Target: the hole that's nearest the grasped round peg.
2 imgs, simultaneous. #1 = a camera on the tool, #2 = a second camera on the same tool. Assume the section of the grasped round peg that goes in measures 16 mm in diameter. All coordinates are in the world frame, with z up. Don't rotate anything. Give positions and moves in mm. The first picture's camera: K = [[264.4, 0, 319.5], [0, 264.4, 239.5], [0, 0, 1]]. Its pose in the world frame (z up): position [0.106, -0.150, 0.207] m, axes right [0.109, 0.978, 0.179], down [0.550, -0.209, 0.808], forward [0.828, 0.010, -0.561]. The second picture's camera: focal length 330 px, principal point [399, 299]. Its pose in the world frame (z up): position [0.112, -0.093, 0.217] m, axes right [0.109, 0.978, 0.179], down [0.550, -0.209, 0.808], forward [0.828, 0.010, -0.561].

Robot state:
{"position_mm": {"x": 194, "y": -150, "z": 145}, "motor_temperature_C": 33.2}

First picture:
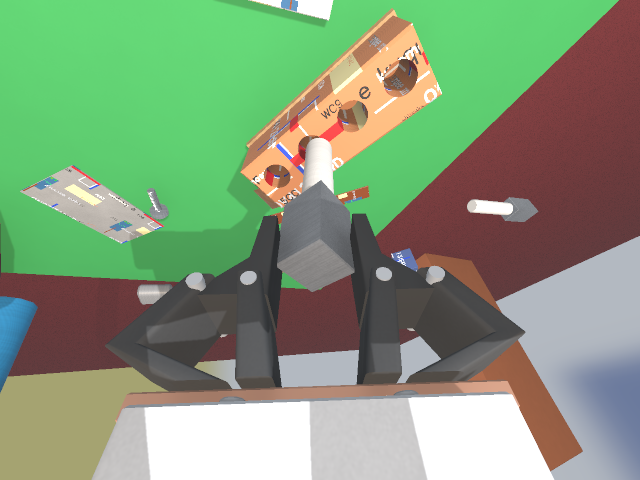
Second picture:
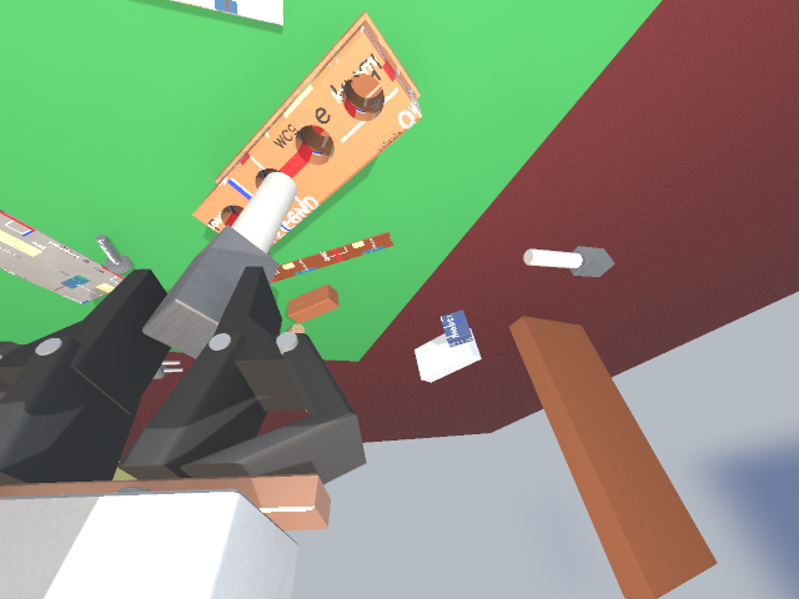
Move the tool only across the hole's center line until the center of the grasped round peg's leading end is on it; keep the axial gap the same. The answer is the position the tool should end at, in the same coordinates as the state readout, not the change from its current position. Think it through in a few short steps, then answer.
Now at {"x": 194, "y": -150, "z": 145}
Move by {"x": 0, "y": -4, "z": -1}
x: 194 + 0 = 194
y: -150 - 4 = -154
z: 145 - 1 = 144
Final answer: {"x": 194, "y": -154, "z": 144}
